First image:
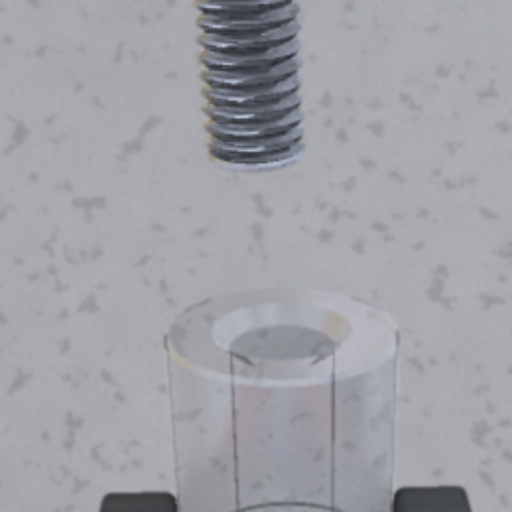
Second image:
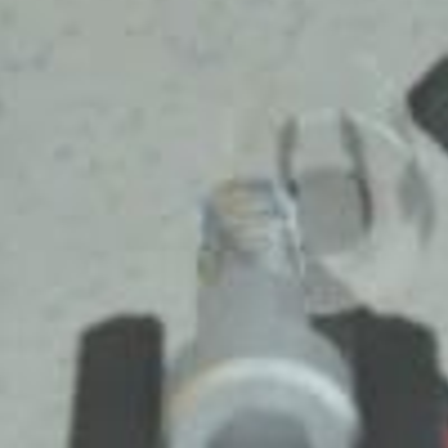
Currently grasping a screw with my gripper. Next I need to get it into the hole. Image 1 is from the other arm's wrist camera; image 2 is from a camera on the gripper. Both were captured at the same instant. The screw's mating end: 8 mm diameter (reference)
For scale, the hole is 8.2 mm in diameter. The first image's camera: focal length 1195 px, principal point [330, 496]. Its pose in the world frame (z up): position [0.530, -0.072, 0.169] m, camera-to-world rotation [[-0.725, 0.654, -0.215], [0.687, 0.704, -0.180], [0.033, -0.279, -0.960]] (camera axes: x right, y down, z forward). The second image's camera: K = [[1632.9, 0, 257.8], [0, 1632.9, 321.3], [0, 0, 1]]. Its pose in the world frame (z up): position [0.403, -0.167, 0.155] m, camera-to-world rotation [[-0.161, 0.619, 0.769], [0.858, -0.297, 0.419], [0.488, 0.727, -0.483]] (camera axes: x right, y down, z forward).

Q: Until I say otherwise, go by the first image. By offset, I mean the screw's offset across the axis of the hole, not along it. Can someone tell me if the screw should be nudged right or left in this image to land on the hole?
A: It should be nudged right.
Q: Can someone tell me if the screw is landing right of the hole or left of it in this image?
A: It's landing left of it.
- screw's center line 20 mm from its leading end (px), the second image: [253, 339]
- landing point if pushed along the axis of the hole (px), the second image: [248, 171]
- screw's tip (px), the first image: [256, 155]
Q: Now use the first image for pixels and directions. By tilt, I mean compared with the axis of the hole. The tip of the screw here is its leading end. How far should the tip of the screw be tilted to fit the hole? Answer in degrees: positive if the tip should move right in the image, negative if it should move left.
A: -2°
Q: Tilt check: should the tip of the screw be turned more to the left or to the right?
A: left
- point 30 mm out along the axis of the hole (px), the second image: [344, 369]
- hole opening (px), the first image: [281, 330]
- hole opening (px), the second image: [327, 217]
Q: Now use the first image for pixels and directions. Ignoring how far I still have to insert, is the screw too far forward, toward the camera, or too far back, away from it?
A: It's too far back.
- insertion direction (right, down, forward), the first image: [0.00, 0.85, 0.52]
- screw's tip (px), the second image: [247, 218]
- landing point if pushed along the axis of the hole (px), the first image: [260, 292]
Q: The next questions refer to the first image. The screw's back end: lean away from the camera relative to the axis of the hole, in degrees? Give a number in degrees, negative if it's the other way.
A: -4
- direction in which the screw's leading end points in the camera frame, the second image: [-0.03, -0.47, 0.88]
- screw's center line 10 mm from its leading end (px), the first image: [248, 22]
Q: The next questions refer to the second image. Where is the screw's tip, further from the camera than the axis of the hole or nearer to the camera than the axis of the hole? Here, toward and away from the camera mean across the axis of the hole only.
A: nearer
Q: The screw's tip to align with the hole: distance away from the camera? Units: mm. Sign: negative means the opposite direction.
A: 4.5
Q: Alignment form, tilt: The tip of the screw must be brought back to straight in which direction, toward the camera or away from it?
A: The tip must be brought back 4° away from the camera.
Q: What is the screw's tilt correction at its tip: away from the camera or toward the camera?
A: The tip needs 4° away from the camera.
